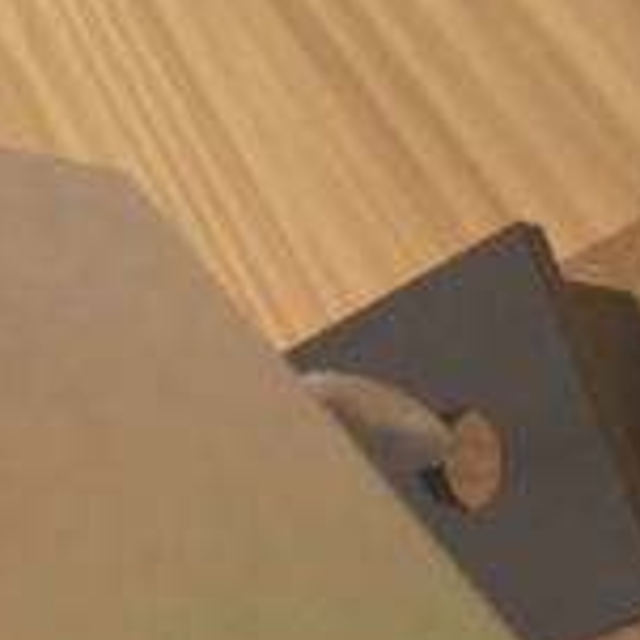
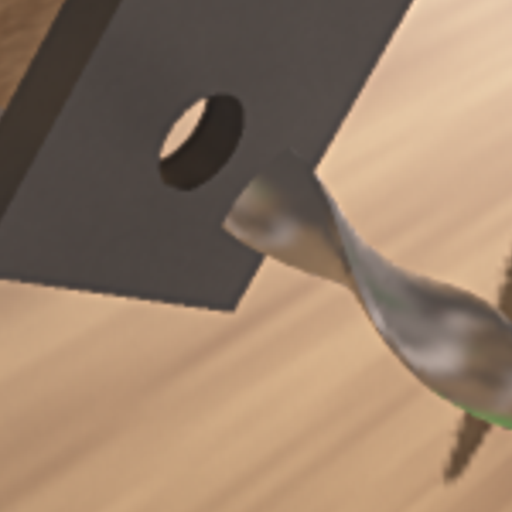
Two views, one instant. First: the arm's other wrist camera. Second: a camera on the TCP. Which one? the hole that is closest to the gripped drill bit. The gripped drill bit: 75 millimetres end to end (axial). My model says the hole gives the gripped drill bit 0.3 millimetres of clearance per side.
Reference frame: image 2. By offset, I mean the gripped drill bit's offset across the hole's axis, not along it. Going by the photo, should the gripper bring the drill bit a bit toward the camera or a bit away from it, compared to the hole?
A bit toward the camera, 0.7 mm.
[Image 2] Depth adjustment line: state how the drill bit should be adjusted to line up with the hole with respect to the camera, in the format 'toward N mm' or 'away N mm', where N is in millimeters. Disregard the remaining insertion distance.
toward 0.7 mm
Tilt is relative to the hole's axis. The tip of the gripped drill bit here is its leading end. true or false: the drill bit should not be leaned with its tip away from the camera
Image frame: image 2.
false
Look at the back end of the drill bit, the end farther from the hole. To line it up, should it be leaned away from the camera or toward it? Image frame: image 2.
Toward it
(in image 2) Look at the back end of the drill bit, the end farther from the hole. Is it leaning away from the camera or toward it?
Away
